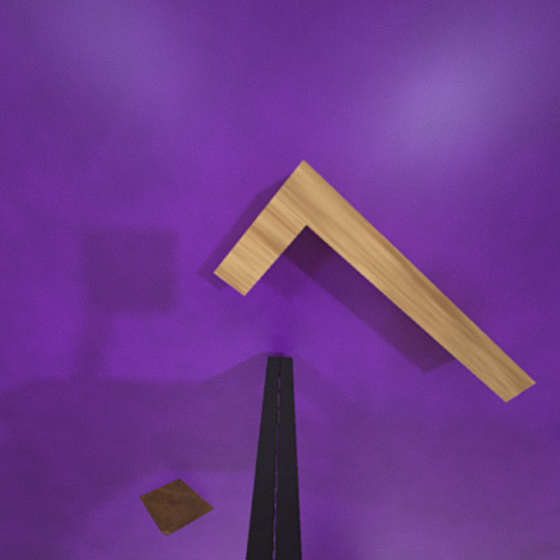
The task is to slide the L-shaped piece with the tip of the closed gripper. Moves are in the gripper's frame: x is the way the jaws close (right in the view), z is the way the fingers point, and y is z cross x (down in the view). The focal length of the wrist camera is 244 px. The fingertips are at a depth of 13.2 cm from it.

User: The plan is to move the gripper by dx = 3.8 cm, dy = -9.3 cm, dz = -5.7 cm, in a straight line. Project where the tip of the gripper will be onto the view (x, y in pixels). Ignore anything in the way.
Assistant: (481, 172)

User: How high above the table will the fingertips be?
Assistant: 6.3 cm

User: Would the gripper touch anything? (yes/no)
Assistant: no

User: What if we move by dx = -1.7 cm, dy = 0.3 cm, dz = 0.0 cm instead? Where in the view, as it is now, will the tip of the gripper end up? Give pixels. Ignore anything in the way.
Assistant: (248, 370)
